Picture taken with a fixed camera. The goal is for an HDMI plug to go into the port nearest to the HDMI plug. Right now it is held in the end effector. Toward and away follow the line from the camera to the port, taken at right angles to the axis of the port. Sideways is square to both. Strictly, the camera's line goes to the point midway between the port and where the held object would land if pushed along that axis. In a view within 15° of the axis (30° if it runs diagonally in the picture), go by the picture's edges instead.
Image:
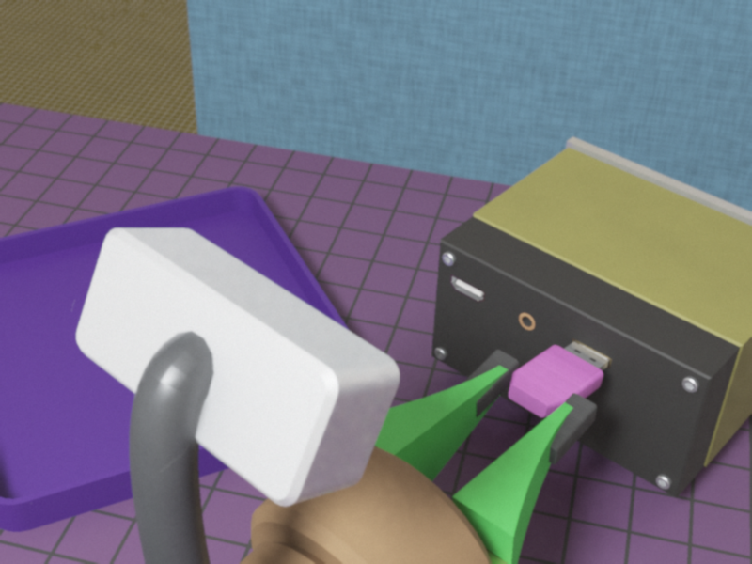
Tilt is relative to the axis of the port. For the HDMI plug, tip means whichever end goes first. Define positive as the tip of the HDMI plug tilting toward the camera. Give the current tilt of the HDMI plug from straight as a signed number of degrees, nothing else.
-8
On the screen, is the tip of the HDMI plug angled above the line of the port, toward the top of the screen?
No
